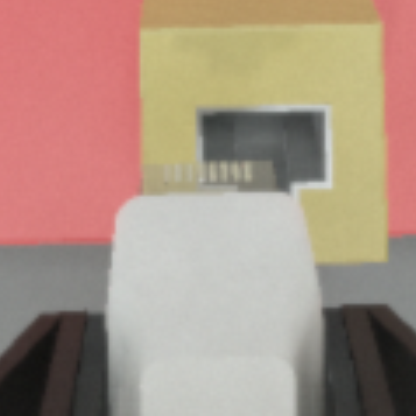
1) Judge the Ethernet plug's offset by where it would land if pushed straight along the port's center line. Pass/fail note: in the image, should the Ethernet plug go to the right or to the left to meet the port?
To the right

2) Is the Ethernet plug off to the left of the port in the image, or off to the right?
It's off to the left.
